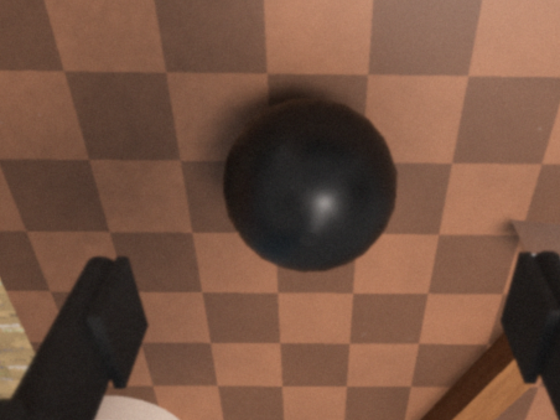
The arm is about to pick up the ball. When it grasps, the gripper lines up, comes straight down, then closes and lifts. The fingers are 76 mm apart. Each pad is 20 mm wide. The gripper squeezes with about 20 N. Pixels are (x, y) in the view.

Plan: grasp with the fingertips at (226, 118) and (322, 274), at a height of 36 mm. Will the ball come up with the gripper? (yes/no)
yes
